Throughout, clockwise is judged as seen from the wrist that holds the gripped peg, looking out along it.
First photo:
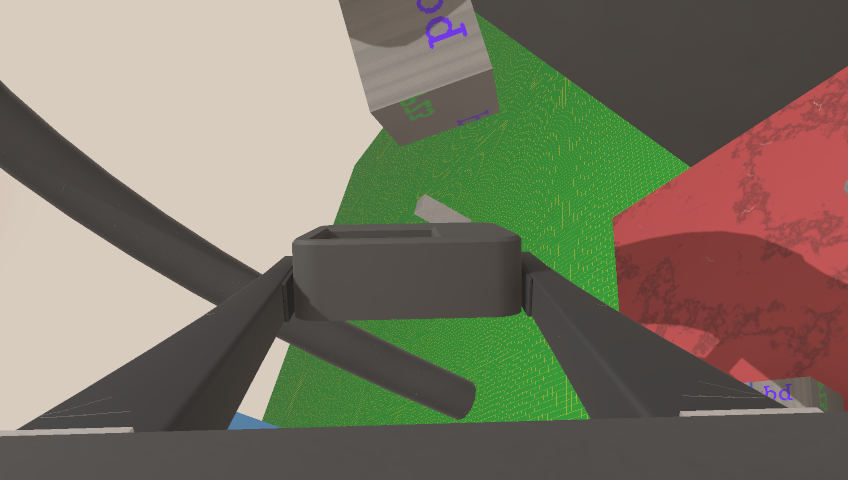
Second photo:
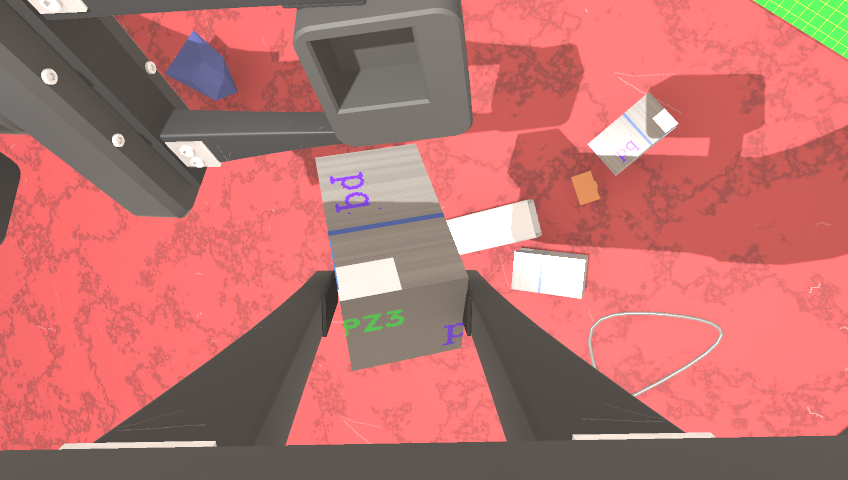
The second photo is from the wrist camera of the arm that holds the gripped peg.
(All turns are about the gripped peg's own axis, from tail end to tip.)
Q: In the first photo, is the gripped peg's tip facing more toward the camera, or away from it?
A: Toward

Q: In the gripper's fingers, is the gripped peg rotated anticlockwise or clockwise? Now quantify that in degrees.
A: 1.9° anticlockwise

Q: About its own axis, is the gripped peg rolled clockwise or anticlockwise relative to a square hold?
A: Anticlockwise
